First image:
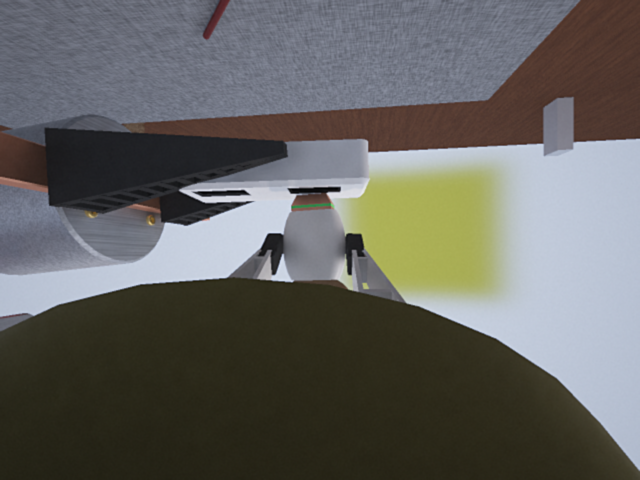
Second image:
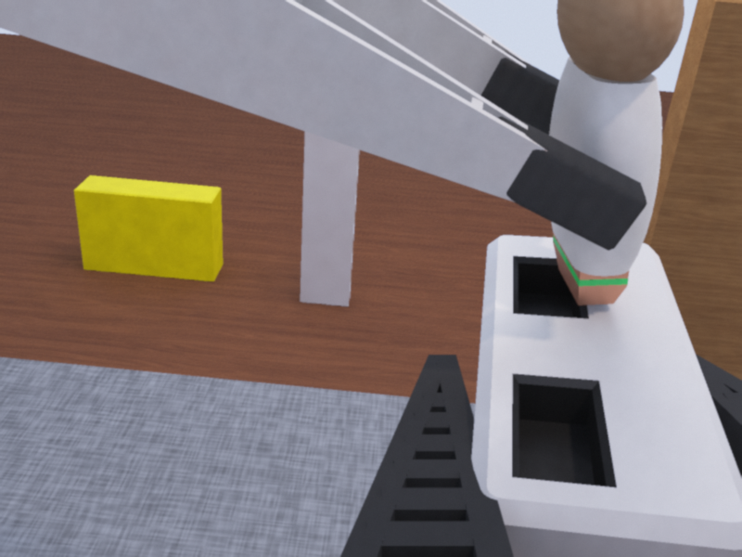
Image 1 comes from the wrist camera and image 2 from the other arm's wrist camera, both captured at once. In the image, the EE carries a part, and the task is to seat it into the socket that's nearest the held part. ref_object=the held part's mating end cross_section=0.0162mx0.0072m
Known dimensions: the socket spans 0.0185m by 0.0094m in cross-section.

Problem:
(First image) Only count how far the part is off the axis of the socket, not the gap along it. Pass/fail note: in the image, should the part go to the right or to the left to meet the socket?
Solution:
To the right
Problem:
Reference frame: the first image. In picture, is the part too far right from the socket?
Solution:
No
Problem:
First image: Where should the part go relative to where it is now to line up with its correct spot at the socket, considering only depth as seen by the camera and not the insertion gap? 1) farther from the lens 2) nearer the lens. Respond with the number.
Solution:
2
